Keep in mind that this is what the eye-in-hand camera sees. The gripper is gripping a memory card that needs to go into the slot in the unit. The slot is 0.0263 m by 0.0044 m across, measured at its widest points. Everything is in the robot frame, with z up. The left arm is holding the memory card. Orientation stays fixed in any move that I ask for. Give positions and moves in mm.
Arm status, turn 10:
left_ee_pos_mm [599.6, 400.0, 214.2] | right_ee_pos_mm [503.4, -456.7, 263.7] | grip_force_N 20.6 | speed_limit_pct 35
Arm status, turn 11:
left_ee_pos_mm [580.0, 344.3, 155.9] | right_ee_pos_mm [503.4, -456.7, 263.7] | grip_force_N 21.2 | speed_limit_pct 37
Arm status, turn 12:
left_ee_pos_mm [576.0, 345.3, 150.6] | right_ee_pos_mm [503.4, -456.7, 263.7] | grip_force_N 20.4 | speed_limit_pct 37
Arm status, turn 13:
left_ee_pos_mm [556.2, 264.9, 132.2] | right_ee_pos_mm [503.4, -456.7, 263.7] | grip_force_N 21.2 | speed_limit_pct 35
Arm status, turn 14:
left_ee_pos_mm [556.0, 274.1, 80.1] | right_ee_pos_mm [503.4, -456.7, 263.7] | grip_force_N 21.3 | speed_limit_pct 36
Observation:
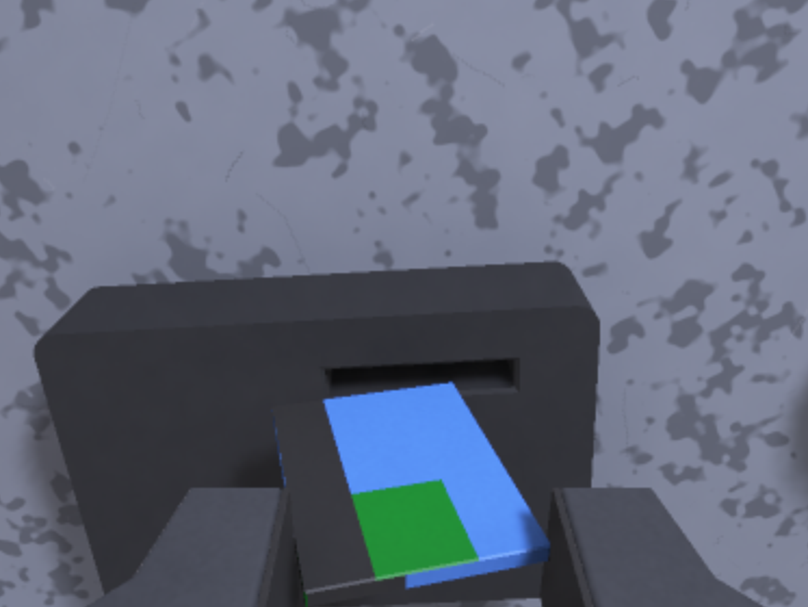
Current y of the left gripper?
274.1
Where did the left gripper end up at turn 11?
[580.0, 344.3, 155.9]
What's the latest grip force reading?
21.3 N
